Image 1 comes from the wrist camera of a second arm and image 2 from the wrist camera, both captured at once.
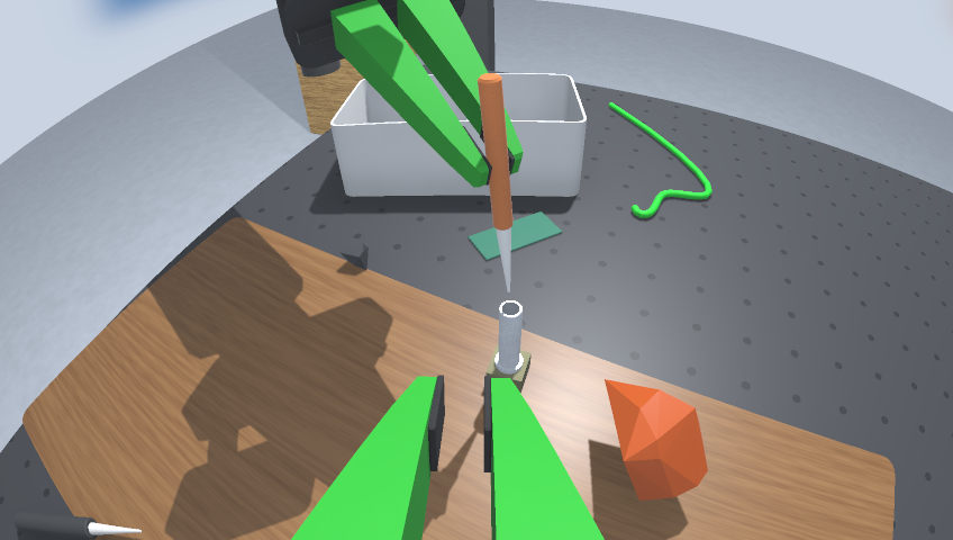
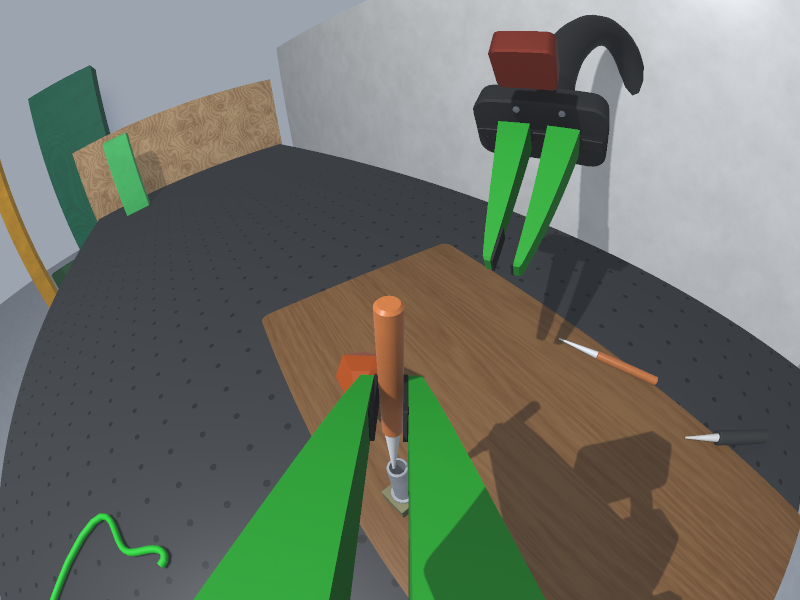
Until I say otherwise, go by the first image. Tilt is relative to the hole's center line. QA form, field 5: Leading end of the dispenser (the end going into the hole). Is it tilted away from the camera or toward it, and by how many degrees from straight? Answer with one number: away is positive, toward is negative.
2°

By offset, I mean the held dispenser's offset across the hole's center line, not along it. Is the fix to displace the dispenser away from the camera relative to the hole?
No

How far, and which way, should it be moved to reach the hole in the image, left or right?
1 mm right

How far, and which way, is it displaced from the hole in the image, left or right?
1 mm left

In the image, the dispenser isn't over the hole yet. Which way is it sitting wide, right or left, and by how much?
Left, 1 mm

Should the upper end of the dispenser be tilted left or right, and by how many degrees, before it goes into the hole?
Right, 4 degrees
